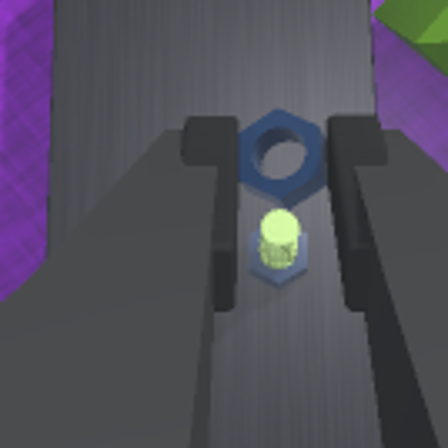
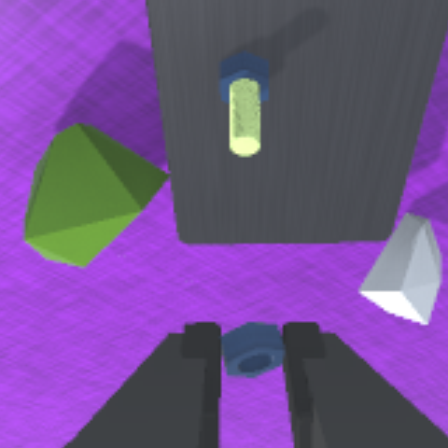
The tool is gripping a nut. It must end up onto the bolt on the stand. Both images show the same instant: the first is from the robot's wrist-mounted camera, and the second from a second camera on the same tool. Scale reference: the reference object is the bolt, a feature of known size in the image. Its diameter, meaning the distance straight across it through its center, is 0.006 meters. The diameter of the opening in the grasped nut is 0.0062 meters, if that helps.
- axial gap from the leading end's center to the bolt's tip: 43.0 mm
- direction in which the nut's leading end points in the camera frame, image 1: [0.23, 0.30, 0.93]
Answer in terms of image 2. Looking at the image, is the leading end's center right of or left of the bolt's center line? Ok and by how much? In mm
0.2 mm right
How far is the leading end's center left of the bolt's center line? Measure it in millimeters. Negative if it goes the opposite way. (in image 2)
-0.2
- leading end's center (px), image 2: x=248, y=336
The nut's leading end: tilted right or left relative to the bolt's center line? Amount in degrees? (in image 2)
13 degrees left
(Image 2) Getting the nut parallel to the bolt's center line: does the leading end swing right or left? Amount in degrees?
13 degrees right
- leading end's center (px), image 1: x=287, y=166
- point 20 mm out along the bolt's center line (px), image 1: x=283, y=188
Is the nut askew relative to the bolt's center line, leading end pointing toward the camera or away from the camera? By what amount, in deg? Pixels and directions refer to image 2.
0 degrees
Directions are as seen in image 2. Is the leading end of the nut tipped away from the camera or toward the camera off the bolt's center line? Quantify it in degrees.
0 degrees
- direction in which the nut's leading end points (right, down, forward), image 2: [-0.22, -0.88, 0.42]
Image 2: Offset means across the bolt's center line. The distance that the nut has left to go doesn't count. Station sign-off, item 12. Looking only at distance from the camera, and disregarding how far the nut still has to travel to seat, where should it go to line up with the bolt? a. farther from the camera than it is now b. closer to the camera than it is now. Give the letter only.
a
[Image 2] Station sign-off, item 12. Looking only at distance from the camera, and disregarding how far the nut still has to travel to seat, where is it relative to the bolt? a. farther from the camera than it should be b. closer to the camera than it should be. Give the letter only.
b
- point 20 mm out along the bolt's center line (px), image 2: x=246, y=234
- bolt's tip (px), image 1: x=279, y=227
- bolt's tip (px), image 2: x=245, y=146
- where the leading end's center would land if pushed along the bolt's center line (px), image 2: x=245, y=130
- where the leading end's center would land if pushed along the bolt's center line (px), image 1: x=279, y=256
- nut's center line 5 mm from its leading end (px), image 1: x=278, y=153
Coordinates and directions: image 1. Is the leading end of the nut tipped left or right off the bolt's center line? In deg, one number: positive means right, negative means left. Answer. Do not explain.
13
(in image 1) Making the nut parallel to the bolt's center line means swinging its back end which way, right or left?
right
